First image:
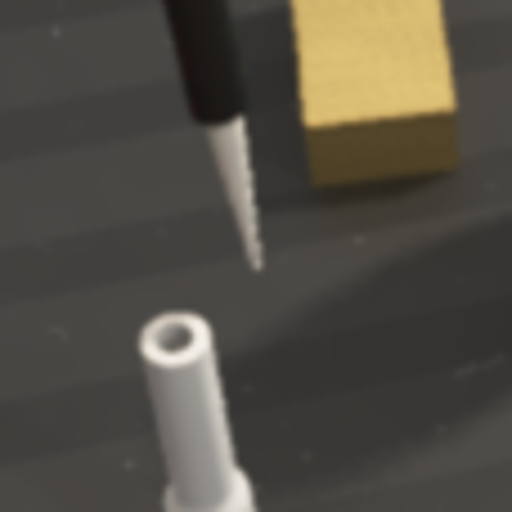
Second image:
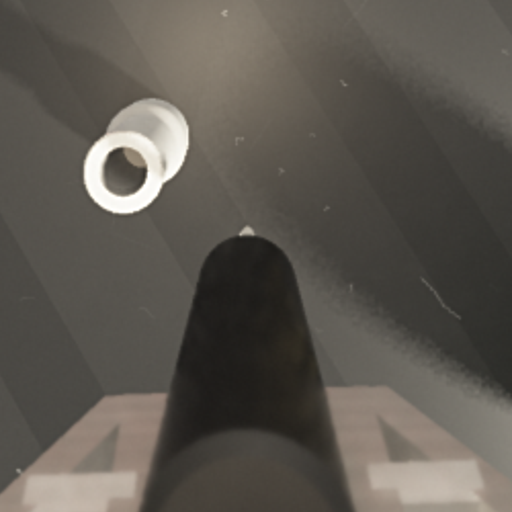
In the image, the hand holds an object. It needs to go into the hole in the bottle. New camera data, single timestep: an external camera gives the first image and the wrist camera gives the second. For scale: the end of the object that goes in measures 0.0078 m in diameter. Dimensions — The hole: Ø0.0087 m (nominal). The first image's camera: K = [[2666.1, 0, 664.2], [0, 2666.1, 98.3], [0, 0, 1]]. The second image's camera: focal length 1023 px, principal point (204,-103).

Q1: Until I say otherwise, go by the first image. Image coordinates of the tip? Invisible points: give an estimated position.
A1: (256,266)
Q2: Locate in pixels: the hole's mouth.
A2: (174,338)
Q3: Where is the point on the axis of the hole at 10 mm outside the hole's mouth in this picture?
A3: (168,306)
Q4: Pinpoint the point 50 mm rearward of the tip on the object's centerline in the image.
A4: (218,102)
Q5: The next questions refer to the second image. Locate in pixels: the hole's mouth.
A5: (123,171)
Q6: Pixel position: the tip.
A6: (247,231)
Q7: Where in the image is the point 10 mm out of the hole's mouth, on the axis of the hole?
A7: (117,178)
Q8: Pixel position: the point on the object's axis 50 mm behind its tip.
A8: (247,287)
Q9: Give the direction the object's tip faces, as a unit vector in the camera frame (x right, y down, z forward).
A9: [0.04, 0.18, 0.98]
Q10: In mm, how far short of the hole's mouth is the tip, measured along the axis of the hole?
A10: 2.5 mm
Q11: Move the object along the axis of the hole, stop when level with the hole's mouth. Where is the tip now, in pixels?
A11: (247,228)
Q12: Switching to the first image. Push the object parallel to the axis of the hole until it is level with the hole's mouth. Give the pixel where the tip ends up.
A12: (257,273)
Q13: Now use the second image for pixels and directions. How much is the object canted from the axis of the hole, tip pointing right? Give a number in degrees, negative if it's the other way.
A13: 2
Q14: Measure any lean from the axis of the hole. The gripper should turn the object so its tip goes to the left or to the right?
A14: So the tip goes to the left.
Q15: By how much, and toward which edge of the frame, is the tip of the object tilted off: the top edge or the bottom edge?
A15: 2° toward the bottom edge
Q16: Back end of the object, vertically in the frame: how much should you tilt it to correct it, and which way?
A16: 2°, down
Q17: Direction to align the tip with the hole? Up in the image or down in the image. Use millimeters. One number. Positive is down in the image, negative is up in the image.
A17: -9.7
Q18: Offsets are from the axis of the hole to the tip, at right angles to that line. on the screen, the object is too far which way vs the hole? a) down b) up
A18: a
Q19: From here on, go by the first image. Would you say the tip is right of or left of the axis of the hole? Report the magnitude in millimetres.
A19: right, 19.5 mm
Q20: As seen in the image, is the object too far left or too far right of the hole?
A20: Too far right
